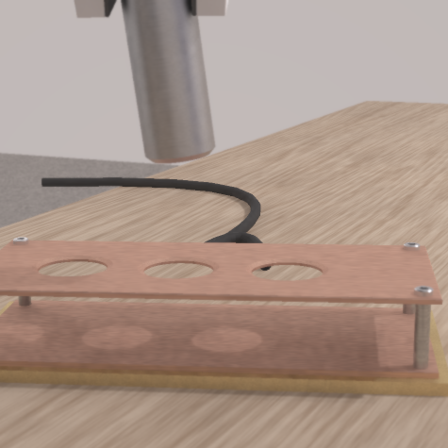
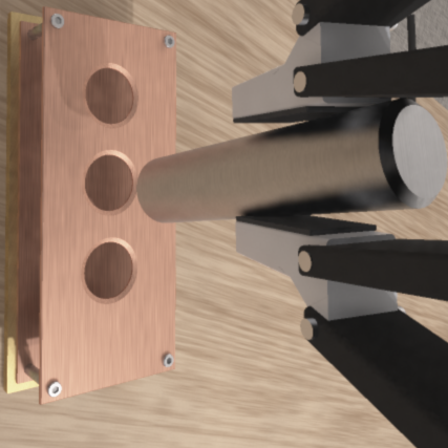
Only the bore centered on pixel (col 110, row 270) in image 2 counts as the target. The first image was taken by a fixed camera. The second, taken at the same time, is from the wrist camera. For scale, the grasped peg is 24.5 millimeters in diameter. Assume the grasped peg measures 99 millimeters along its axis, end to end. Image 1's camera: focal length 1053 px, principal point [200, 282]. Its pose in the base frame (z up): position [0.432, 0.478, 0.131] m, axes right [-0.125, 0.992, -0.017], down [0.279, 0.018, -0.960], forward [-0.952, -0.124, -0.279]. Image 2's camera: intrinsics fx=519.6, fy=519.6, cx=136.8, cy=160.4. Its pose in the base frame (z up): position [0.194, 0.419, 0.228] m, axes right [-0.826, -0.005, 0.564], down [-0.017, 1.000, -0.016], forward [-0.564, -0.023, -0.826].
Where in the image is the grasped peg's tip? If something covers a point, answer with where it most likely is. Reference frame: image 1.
[181, 156]
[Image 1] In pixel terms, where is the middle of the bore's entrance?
[287, 269]
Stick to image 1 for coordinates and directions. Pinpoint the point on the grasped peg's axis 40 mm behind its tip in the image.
[163, 38]
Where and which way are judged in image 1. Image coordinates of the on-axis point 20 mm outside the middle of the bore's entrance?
[287, 213]
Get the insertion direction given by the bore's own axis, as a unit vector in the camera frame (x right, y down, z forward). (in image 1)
[0.02, 0.96, 0.28]
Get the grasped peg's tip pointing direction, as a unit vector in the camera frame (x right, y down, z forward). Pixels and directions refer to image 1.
[0.14, 0.94, 0.30]
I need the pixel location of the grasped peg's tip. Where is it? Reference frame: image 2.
[161, 190]
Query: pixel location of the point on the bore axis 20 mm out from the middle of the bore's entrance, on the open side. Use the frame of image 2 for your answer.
[135, 278]
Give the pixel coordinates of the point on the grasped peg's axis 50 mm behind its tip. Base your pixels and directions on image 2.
[257, 176]
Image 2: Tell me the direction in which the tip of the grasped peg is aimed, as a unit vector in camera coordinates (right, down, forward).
[-0.53, 0.13, 0.84]
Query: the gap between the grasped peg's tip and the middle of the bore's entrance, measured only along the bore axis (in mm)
40.1 mm
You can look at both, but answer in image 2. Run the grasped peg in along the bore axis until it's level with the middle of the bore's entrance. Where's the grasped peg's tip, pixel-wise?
[106, 187]
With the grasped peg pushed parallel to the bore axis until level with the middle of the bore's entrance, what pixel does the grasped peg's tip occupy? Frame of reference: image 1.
[183, 269]
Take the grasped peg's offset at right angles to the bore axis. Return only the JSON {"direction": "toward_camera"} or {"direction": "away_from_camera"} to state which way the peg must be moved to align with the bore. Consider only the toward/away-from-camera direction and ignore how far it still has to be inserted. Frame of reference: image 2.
{"direction": "away_from_camera"}
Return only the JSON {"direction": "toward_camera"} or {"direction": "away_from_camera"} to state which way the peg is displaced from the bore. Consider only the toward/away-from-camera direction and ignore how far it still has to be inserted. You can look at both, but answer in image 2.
{"direction": "toward_camera"}
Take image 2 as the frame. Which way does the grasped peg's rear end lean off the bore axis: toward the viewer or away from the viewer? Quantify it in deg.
Toward, 4 degrees
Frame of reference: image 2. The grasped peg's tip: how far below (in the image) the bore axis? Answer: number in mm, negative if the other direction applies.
-35.3
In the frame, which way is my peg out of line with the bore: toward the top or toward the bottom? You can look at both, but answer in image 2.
top
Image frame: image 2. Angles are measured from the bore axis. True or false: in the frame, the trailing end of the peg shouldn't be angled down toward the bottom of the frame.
False
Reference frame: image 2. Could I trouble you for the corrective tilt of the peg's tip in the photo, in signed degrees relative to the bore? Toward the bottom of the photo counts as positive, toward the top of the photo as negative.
-6°
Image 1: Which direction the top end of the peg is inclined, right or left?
It is inclined to the left.
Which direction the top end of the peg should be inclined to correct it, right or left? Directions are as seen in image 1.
It should be inclined to the right.
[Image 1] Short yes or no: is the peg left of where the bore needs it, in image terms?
Yes
